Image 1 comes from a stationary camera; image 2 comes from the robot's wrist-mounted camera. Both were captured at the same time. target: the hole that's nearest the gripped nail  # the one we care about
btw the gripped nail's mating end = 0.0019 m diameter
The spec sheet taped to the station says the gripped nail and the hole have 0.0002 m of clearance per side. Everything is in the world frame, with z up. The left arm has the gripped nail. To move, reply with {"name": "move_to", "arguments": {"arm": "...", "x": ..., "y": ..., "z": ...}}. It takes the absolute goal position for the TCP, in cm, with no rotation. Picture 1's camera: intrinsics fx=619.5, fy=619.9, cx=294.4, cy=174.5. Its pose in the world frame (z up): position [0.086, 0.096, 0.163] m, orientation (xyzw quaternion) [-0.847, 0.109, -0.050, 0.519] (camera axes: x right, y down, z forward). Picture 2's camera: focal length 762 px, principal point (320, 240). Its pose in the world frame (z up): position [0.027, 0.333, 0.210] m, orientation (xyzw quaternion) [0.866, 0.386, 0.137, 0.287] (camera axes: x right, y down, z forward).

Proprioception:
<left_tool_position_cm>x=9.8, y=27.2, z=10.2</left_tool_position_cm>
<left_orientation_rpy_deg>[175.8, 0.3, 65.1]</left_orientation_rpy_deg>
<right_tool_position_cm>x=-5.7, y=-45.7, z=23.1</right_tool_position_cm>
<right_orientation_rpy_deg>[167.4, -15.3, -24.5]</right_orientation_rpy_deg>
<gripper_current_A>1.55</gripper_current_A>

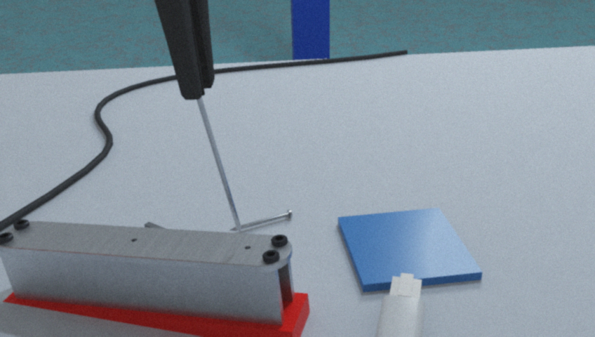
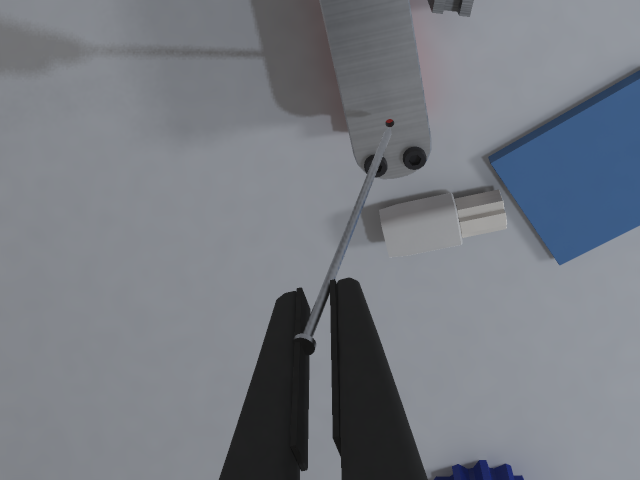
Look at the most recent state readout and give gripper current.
1.55 A
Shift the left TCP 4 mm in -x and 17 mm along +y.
{"name": "move_to", "arguments": {"arm": "left", "x": 9.4, "y": 28.9, "z": 10.2}}
